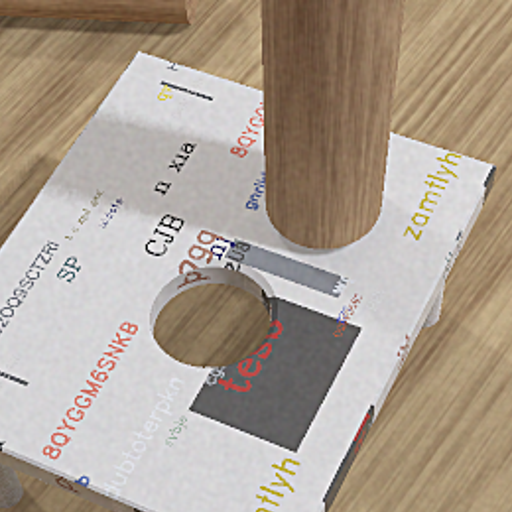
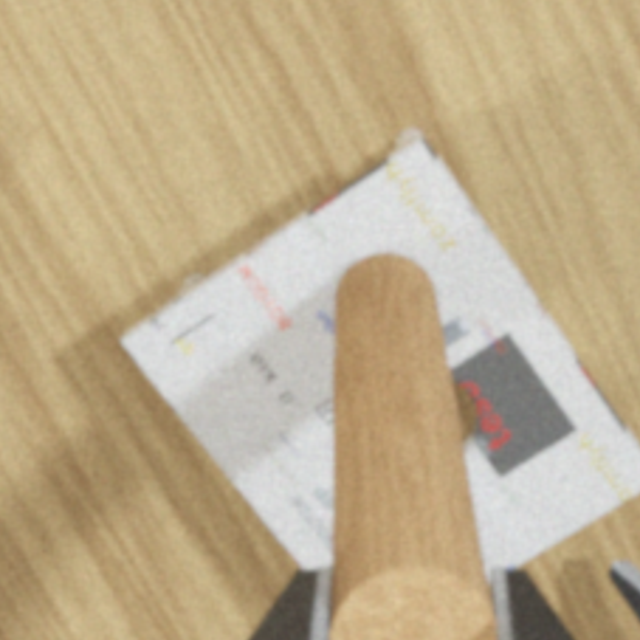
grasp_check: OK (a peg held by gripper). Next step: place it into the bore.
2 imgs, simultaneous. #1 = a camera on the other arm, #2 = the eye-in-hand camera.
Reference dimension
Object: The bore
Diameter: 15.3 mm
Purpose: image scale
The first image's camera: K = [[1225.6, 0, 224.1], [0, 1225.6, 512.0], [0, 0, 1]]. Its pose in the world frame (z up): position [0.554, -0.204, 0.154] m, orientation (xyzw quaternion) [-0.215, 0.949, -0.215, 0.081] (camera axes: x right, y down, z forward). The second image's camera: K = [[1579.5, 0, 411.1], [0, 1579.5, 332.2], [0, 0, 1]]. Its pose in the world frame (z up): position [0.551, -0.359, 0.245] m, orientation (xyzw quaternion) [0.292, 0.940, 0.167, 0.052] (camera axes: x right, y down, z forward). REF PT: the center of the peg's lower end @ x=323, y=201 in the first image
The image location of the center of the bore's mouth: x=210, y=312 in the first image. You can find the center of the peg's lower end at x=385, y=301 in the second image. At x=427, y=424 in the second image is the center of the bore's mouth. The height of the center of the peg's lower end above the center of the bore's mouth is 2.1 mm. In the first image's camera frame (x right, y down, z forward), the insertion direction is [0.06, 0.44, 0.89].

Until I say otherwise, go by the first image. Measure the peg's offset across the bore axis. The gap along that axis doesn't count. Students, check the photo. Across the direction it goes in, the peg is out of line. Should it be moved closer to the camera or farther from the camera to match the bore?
Closer
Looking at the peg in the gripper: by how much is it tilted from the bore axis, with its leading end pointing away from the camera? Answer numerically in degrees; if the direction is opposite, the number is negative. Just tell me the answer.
2
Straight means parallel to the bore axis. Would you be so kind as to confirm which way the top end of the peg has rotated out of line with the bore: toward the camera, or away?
Toward
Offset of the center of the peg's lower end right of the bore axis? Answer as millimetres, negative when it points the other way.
14.9
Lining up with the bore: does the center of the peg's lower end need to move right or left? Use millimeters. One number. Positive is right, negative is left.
-14.9
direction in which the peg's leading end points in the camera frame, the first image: [0.04, 0.41, 0.91]
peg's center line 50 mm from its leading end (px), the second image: x=397, y=446
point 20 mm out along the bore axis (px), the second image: x=428, y=482
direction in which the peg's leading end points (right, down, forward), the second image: [-0.04, -0.35, 0.94]
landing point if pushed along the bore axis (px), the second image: x=385, y=296
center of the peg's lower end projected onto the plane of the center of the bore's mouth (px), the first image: x=323, y=212
